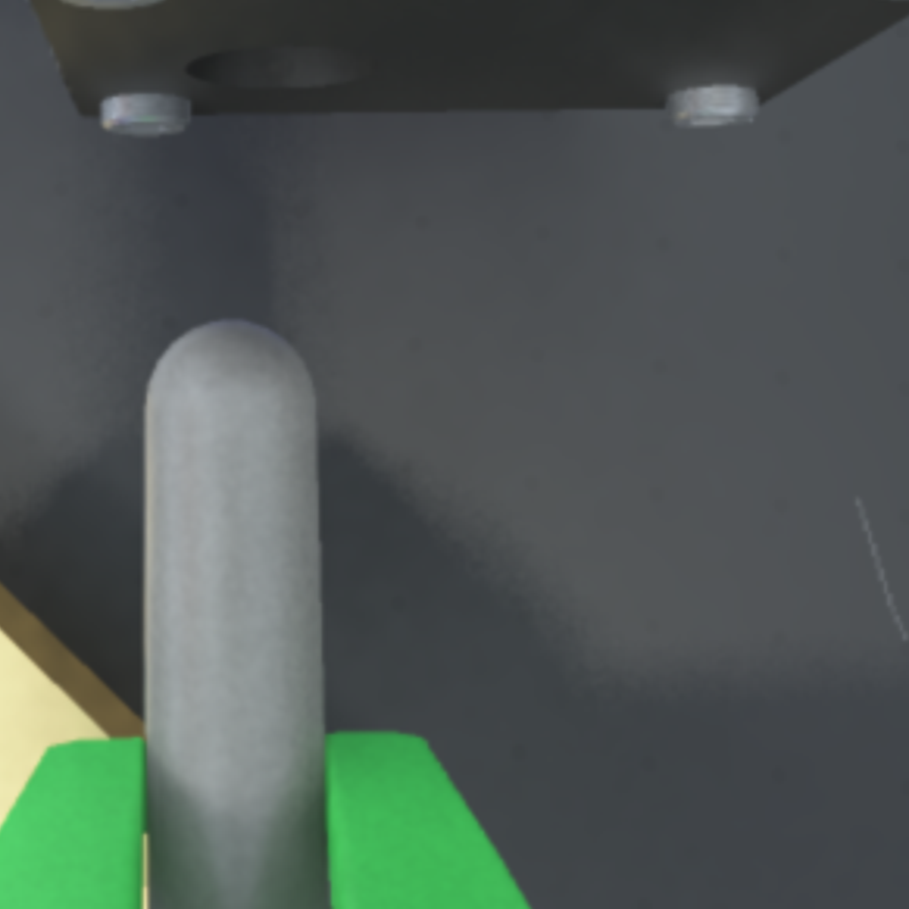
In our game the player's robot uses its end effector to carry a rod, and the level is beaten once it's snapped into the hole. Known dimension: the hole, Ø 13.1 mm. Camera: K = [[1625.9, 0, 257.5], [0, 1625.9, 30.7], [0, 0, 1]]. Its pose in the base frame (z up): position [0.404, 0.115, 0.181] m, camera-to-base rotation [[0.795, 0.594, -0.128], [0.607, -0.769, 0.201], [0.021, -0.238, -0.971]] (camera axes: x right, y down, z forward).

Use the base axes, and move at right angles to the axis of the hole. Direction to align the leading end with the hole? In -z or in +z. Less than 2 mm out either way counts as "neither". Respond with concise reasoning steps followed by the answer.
Move right ≈ 3.9 mm, along [0.78, 0.62, 0.02]
Move away from the camera ≈ -7.9 mm, along [0.02, 0.01, -1.00]
z: 3.9 × 0.02 + -7.9 × -1.0 = 8.0 mm
Answer: +z
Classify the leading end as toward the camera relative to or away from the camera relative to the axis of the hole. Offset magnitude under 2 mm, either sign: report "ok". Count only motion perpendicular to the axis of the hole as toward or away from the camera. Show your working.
Leading end at (229, 321), hole at (282, 68)
Gap along the axis ≈ 16.2 mm
Pushed straight in, it lands at (226, 92)
Its miss has a component of 23.6 px away from the camera
Scale that way ≈ 2.99 px/mm
Offset = 23.6 / 2.99 = 7.9 mm
Answer: Away
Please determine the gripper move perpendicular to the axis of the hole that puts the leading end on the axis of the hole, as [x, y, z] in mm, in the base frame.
[2.9, 2.3, 8.0]
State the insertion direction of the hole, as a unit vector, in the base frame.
[-0.62, 0.78, 0.00]
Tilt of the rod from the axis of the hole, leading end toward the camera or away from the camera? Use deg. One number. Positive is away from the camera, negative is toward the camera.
0
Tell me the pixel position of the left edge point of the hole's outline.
(185, 70)
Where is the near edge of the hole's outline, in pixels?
(283, 46)
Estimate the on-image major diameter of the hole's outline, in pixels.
194 px
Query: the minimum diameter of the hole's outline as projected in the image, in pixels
42 px
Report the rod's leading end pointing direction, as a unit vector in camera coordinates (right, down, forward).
[-0.02, -0.97, 0.24]
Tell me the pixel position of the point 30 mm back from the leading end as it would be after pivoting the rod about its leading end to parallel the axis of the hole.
(236, 788)
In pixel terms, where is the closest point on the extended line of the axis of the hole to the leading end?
(287, 312)
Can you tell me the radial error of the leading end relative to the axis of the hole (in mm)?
8.8 mm
